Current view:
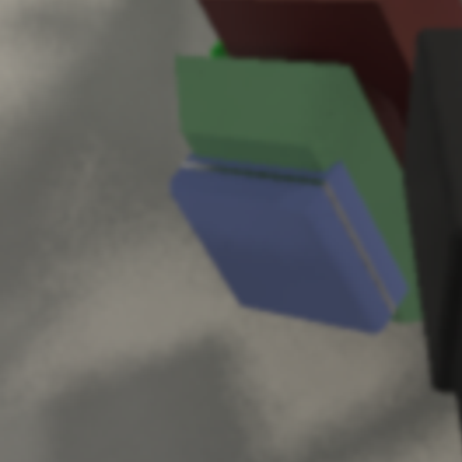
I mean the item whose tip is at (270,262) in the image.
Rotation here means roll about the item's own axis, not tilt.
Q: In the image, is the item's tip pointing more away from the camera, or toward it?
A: toward
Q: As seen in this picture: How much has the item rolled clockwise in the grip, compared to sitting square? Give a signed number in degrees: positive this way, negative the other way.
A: -30
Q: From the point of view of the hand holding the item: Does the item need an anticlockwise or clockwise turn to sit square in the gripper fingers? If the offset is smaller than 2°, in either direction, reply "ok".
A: anticlockwise
